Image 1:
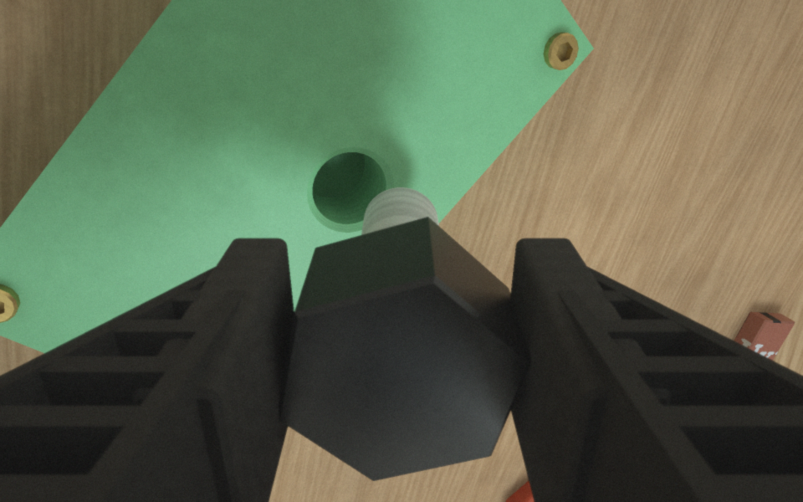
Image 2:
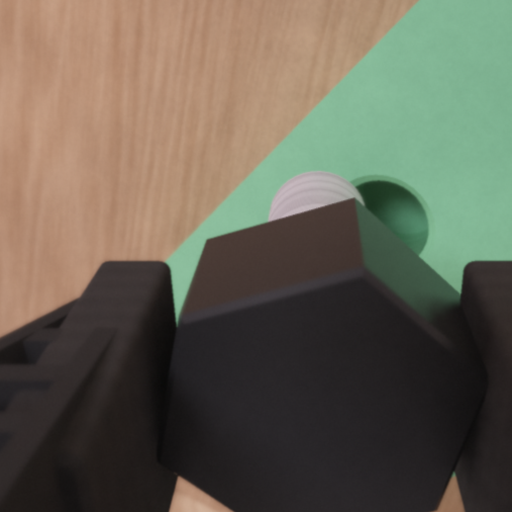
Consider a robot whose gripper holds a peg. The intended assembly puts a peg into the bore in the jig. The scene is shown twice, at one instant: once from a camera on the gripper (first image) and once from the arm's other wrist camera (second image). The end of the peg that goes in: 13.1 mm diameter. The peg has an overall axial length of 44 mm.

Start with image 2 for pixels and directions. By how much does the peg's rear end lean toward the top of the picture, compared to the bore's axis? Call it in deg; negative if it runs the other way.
0

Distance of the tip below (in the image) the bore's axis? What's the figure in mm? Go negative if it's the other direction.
-3.8

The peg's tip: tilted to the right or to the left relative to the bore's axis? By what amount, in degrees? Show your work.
Tip at (317, 217)
30 mm back along its center line: (318, 333)
If it were straight, that would be at (217, 323)
The difference has a component of 95.6 px to the right
At about 9.63 px/mm, that's 95.6 / 9.63 = 9.9 mm
Its rear end leans asin(9.9 / 30) = 19° that way, so its tip points to the left
=> left, 19 degrees
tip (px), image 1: (400, 222)
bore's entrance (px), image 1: (351, 191)
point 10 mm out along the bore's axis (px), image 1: (366, 211)
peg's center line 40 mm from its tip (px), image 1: (400, 369)
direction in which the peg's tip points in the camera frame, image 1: [0.00, -0.45, 0.89]
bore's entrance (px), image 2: (379, 229)
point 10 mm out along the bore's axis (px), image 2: (360, 256)
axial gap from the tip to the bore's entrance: 7.9 mm
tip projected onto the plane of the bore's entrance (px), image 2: (335, 198)
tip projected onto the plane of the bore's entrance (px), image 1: (387, 206)

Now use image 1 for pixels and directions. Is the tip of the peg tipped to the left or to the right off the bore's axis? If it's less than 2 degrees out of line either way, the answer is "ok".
right
